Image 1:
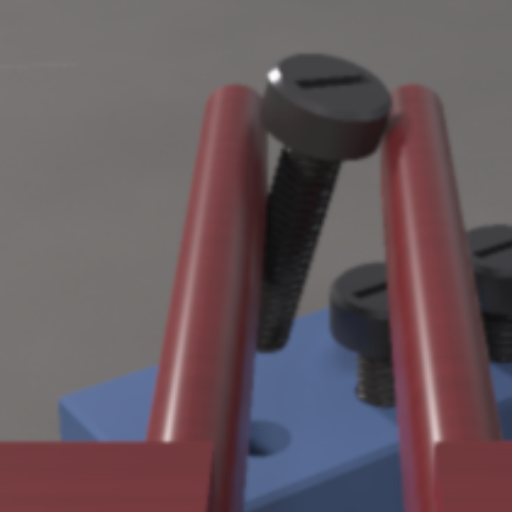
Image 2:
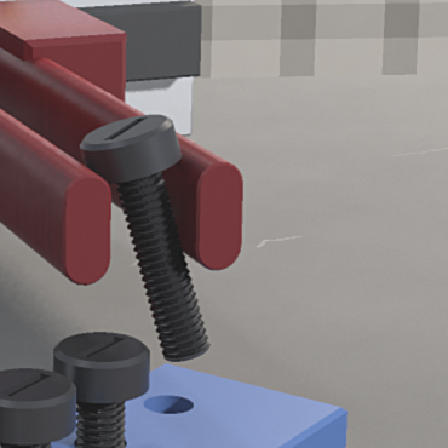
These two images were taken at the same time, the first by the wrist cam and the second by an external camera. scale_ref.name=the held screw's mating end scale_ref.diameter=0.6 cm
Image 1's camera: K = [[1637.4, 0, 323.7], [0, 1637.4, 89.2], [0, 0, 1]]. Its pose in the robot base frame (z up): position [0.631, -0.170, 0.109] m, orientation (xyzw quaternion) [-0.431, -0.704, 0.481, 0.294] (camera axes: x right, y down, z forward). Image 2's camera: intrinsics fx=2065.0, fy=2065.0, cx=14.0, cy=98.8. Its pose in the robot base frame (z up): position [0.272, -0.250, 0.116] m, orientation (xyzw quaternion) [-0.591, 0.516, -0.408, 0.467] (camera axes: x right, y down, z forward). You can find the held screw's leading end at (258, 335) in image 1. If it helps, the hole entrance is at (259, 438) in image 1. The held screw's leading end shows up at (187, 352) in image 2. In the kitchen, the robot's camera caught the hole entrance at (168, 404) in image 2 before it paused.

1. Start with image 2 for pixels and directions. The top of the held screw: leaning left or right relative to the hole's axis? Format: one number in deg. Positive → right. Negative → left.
-16

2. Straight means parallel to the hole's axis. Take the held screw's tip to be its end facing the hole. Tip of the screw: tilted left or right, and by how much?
Right by 16°

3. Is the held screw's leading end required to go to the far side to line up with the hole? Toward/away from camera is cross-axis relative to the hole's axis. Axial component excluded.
yes

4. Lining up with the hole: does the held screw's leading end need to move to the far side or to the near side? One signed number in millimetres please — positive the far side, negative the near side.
+4.4

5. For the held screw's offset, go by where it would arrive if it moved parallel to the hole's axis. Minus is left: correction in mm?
-2.1 mm
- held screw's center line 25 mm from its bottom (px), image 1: (322, 118)
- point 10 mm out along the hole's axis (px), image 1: (257, 348)
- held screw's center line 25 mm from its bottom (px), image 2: (133, 159)
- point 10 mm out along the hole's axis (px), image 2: (170, 328)
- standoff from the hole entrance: 8.5 mm
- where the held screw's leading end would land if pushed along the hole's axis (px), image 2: (185, 418)
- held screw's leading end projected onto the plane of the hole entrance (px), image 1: (259, 410)

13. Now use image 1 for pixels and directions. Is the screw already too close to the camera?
No

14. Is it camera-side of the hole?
No.
